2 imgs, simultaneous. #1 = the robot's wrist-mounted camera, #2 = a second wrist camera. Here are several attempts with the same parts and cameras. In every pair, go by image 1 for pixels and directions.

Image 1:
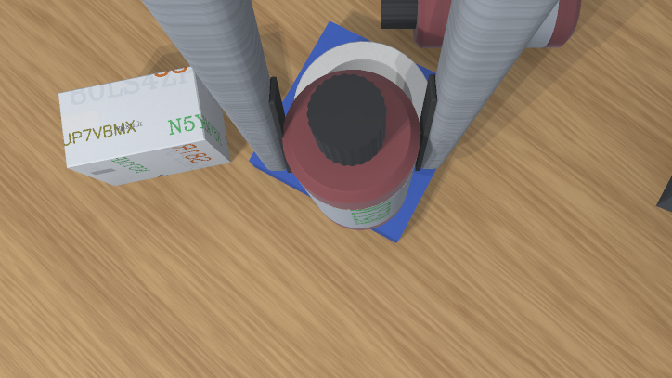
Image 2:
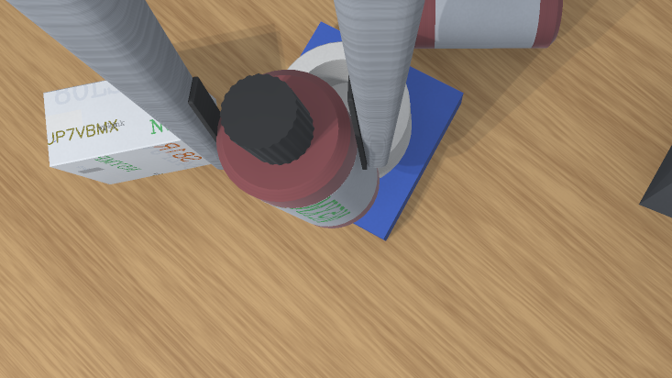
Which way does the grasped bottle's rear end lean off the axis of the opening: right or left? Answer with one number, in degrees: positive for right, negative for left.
-2
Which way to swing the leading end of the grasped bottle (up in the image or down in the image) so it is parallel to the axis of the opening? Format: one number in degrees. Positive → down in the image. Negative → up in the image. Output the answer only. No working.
-1
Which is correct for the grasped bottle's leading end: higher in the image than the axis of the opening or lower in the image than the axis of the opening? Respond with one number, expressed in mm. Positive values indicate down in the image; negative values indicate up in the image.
25
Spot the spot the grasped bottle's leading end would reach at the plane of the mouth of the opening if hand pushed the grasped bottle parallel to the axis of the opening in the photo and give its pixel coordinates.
(360, 186)
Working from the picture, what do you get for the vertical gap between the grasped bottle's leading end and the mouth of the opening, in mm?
4

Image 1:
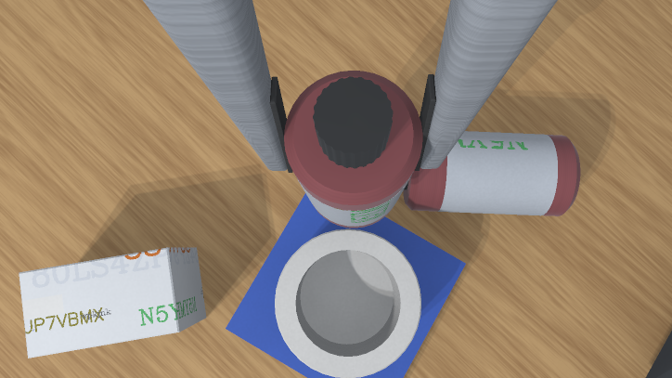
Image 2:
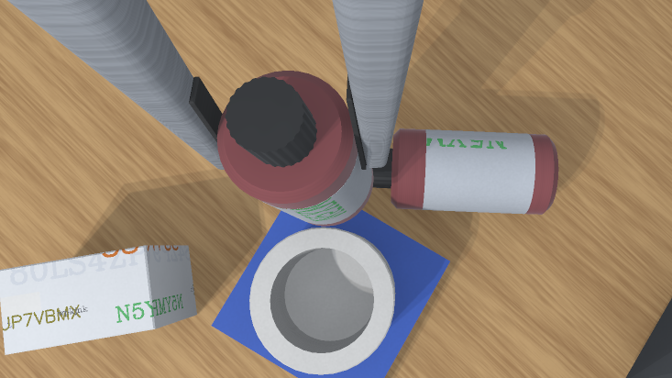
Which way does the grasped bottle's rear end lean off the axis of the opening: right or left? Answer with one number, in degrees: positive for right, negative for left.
-2
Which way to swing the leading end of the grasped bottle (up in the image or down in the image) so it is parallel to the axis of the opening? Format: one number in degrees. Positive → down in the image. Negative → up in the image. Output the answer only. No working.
-3
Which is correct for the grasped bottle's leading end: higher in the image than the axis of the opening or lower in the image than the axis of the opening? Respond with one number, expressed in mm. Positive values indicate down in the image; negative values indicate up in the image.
-34
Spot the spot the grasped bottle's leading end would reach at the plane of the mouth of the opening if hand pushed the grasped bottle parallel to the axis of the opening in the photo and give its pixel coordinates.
(353, 183)
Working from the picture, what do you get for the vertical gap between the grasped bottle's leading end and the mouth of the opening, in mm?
3

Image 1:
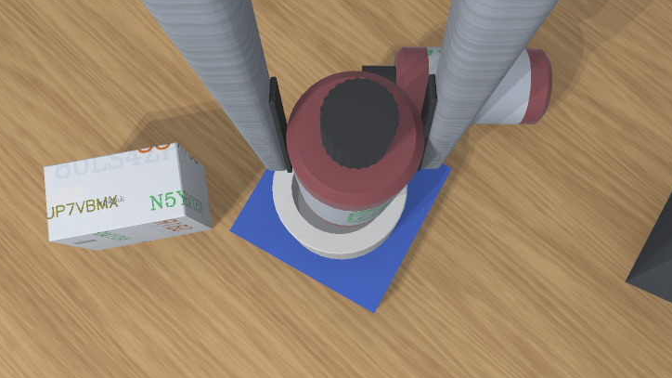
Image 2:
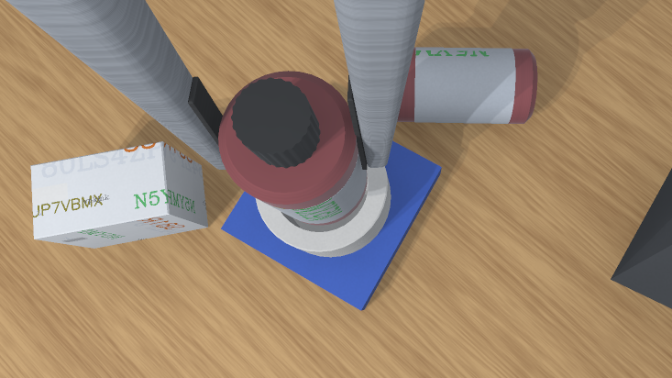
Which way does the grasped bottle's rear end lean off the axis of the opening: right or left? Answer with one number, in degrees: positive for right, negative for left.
3
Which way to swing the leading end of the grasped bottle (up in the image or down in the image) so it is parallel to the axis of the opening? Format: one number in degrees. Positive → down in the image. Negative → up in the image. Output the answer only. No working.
3
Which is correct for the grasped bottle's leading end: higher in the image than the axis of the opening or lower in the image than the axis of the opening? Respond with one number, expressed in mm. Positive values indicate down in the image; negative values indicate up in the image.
1
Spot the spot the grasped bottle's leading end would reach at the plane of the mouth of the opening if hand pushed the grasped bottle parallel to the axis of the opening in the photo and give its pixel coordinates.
(347, 190)
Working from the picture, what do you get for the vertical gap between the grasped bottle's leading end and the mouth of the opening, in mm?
13

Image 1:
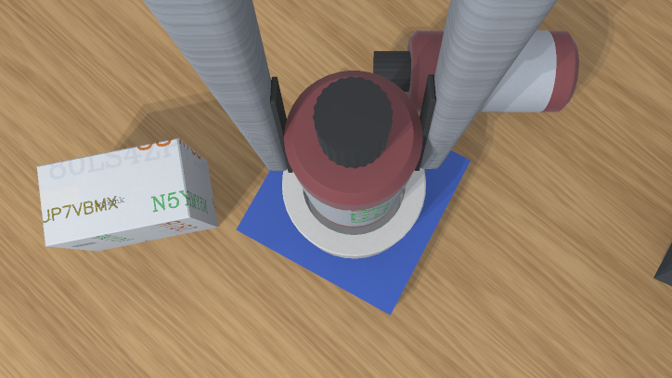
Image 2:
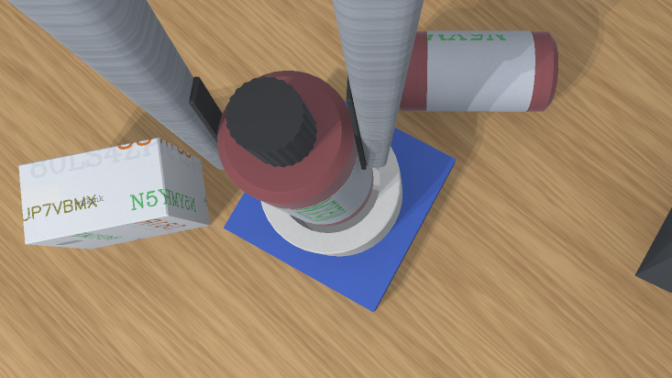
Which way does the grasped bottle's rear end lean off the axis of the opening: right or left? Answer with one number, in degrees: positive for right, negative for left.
0
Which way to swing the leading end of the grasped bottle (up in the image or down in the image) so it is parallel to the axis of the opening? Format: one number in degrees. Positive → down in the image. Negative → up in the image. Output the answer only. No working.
0
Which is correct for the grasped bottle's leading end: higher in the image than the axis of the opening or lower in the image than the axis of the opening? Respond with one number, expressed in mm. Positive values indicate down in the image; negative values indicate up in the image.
0
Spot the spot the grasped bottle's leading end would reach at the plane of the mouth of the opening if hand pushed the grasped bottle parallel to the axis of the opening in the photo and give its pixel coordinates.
(353, 183)
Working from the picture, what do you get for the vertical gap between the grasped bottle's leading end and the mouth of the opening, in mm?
2

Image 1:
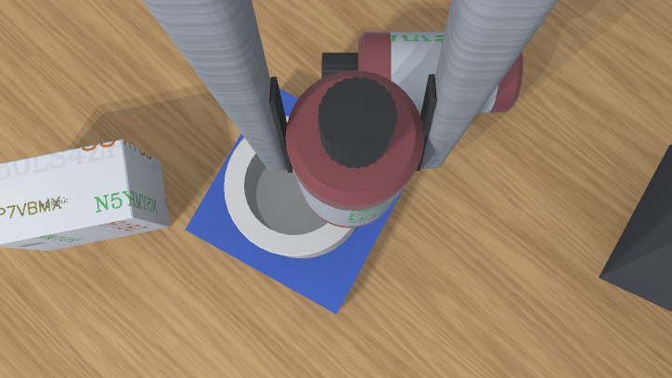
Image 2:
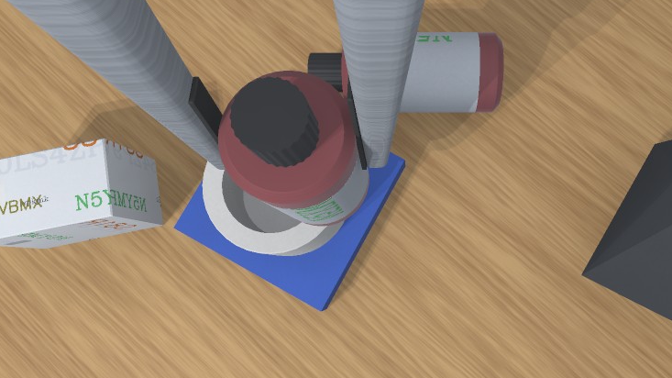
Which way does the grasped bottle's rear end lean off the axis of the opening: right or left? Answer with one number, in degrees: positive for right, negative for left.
2
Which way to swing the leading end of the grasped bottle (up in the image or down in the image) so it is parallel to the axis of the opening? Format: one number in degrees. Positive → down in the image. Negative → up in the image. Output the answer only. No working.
0
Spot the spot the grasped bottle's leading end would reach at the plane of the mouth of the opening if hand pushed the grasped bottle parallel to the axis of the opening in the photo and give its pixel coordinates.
(349, 183)
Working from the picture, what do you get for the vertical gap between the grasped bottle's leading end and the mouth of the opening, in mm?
3

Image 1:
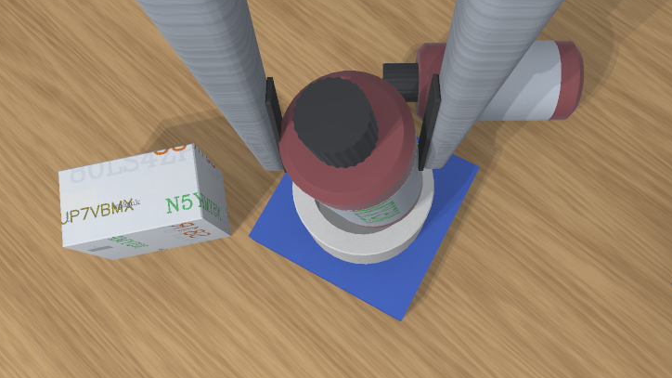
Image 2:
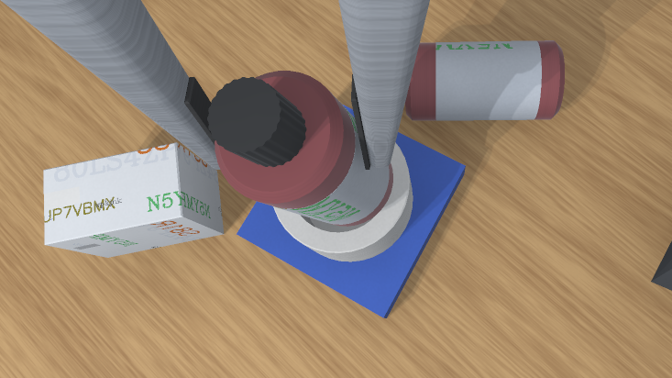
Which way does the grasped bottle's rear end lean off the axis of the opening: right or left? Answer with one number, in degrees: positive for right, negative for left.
-7
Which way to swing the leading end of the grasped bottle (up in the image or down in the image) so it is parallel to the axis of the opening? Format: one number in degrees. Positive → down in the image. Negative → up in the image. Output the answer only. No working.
5
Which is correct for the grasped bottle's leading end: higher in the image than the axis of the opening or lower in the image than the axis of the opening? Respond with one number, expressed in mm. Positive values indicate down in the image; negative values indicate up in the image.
1
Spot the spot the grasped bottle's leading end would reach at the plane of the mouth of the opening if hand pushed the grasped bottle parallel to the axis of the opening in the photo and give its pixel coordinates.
(375, 186)
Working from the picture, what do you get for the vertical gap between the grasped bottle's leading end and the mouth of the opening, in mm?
5
